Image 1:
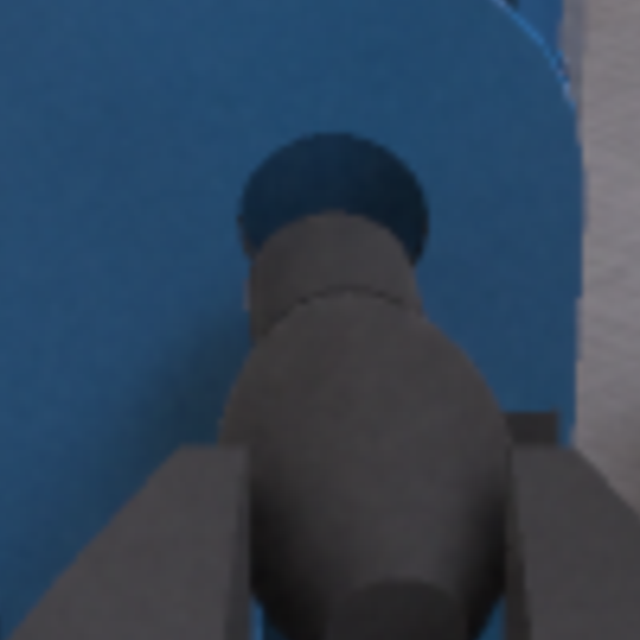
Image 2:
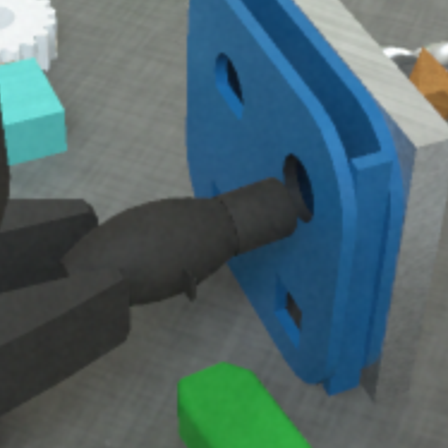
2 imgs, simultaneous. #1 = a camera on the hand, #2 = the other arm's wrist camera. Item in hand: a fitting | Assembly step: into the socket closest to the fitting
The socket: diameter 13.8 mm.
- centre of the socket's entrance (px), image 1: (333, 222)
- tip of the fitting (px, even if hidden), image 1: (330, 287)
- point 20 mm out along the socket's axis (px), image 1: (328, 344)
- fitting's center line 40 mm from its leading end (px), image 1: (387, 588)
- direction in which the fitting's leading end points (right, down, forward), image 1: [-0.10, -0.49, 0.87]
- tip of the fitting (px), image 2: (281, 205)
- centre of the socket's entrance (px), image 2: (298, 188)
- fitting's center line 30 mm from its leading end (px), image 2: (141, 255)
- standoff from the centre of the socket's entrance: 3.2 mm
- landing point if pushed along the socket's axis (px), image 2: (296, 201)
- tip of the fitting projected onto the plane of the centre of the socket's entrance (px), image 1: (331, 268)
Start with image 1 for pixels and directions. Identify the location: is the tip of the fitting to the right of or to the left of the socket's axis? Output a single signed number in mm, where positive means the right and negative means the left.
0.0
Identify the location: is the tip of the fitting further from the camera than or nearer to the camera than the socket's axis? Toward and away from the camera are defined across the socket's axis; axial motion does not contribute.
further
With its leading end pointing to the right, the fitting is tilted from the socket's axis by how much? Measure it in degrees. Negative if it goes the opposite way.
-6
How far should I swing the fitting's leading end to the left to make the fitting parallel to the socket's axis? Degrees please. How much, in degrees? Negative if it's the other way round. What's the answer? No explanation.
-6
